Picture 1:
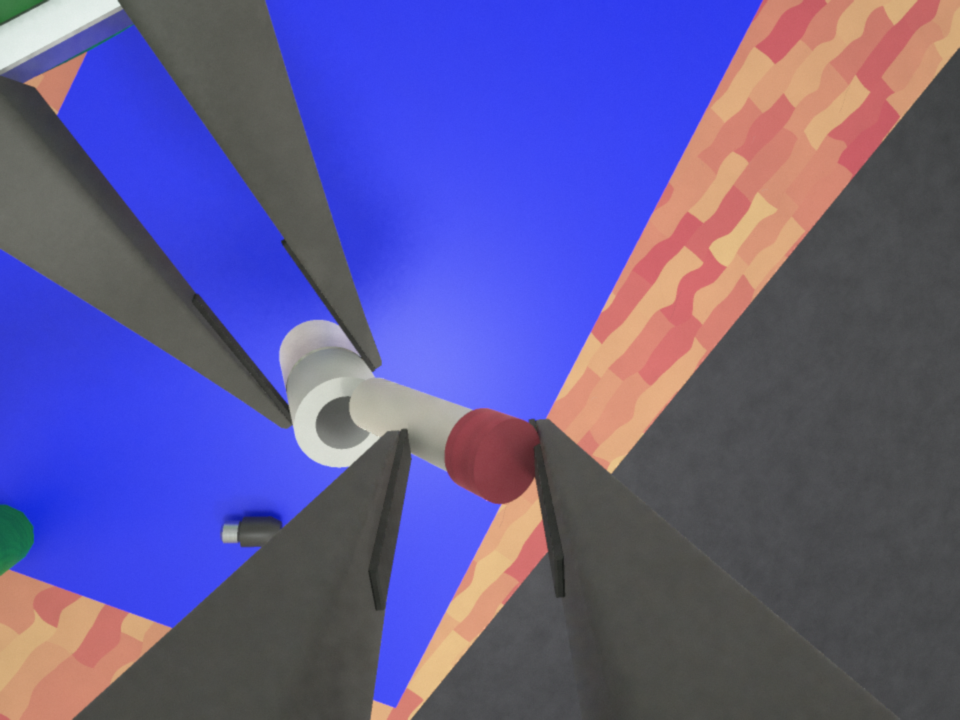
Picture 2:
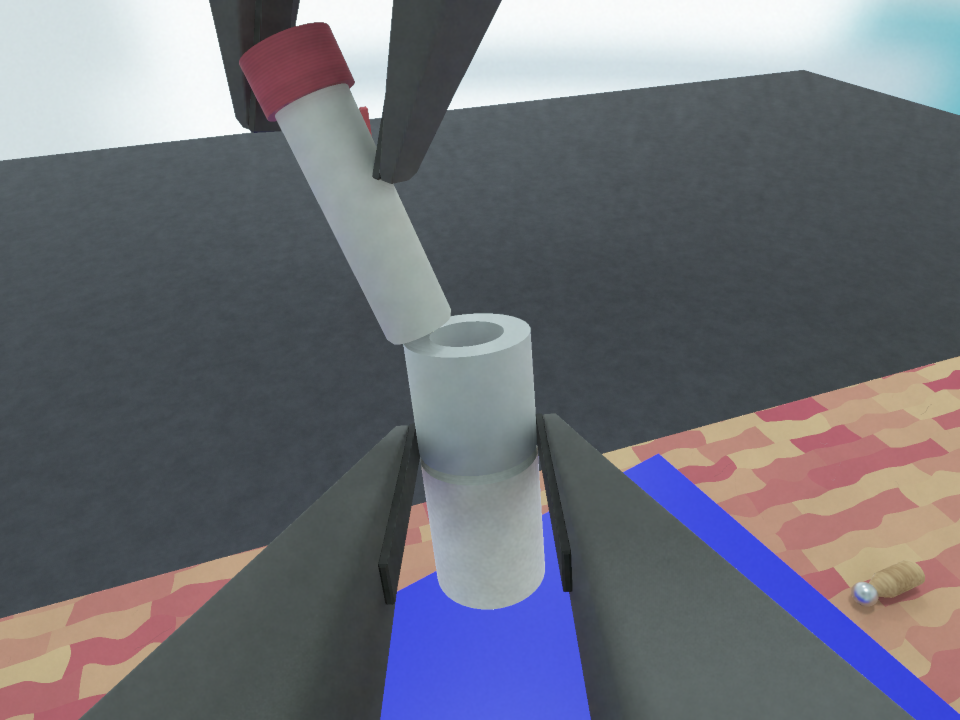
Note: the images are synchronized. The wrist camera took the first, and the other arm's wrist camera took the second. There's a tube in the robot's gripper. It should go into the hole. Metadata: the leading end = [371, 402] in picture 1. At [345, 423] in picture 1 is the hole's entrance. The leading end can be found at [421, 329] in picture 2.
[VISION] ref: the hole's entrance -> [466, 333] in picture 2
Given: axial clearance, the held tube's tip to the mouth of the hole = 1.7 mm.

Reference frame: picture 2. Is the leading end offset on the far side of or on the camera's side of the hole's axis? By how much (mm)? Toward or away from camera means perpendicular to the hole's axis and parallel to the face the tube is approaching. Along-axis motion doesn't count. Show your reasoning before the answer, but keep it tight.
Picture 2: leading end at [421, 329], hole at [466, 333]
Picture 1: leading end at [371, 402], hole at [345, 423]
Let g be the gap along the axis, d the offset away from picture 2's camera, and s the offset to the right in picture 2
s ≈ -7.2 mm
In picture 2 it looks 1.4 mm out along the axis: 0.94 g + 0.33 d + 0.01 s = 1.4
In picture 1 it looks -1.8 mm out along the axis: 0.43 g + 0.85 d + 0.3 s = -1.8
Solving: g = 1.7 mm, d = -0.4 mm
Final answer: camera's side, 0.4 mm

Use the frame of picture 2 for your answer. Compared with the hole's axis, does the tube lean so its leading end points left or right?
right

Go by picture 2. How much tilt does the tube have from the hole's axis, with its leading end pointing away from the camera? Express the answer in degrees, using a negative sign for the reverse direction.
-4
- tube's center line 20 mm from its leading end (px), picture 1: [422, 424]
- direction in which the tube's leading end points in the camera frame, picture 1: [-0.61, -0.15, 0.78]
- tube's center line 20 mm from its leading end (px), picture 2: [365, 212]
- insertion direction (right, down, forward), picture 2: [0.09, 0.92, 0.37]
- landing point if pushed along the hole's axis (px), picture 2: [422, 339]
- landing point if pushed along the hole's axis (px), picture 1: [370, 399]

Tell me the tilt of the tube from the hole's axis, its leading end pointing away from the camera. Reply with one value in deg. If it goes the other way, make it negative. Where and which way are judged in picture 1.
1

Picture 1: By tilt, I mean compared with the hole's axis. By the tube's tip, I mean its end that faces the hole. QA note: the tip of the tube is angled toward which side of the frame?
Left

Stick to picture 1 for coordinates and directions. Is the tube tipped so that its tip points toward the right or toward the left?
Its tip points toward the left.
